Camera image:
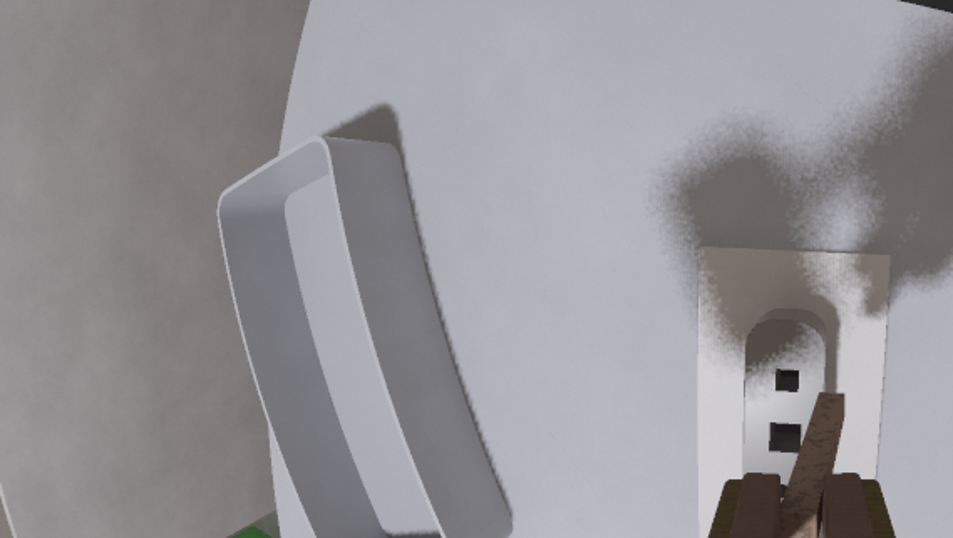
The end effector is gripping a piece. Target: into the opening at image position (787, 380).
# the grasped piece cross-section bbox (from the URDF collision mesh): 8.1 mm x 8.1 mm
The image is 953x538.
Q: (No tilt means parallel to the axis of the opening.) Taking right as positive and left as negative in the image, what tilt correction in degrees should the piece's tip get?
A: -4°
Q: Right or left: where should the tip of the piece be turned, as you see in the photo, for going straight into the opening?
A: left
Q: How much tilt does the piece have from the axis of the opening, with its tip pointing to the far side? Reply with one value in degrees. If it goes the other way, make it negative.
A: -4
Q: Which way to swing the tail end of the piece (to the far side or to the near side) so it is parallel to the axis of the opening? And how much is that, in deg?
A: near side, 4°
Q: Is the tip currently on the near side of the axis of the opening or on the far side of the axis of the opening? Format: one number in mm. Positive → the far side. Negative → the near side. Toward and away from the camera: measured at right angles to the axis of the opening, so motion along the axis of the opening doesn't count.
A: -8.6
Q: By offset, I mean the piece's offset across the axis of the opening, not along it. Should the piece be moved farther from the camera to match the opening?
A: Yes
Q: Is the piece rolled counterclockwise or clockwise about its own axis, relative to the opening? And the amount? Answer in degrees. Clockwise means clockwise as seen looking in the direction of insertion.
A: counterclockwise, 2°
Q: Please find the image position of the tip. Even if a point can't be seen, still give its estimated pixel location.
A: (832, 404)
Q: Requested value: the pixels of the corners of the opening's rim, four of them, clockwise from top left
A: (775, 368), (799, 370), (798, 392), (775, 390)
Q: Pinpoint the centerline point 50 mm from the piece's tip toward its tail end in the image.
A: (811, 480)
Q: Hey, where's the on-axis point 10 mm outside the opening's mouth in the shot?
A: (784, 388)
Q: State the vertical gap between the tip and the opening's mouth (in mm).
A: 44.1 mm
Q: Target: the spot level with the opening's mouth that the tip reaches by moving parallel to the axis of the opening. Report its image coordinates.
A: (834, 367)
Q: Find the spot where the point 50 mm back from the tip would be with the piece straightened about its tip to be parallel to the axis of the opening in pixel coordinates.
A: (827, 470)
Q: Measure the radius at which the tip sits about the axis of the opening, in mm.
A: 19.0 mm
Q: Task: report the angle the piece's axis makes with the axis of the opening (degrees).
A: 6°
